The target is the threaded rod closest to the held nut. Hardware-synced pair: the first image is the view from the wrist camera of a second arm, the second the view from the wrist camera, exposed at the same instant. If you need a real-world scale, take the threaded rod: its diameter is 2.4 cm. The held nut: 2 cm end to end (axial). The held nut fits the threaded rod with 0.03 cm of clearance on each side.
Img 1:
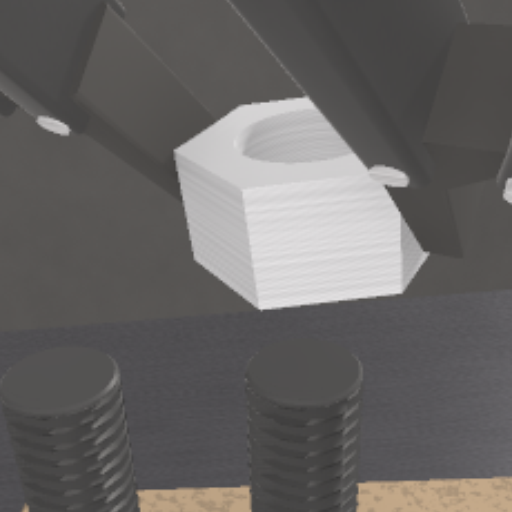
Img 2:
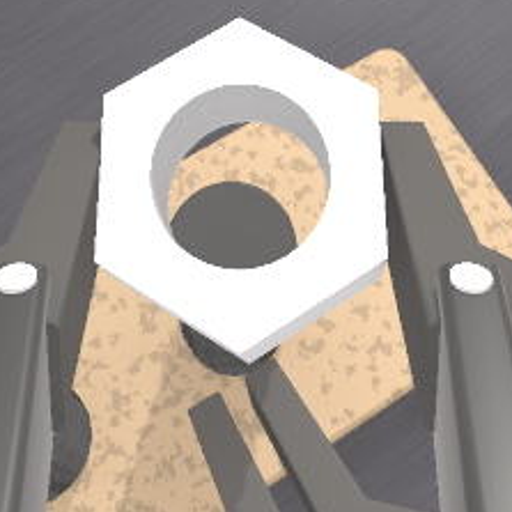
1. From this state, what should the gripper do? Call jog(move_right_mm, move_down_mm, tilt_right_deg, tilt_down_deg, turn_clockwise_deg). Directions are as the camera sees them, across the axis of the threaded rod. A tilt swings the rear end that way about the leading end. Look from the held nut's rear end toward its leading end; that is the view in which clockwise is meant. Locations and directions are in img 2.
jog(-2.9, 0.0, 4, -5, 0)
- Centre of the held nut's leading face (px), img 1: (319,246)
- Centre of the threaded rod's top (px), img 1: (304,367)
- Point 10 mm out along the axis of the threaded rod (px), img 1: (304,323)
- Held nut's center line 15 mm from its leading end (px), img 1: (312,165)
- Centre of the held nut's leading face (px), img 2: (248,202)
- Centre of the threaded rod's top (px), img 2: (230,246)
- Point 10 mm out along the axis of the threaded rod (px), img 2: (230,231)
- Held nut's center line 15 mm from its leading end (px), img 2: (242,181)
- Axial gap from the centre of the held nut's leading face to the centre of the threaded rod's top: 26 mm
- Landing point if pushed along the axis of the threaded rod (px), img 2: (247,246)
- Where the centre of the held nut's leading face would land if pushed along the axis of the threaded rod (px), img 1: (317,371)
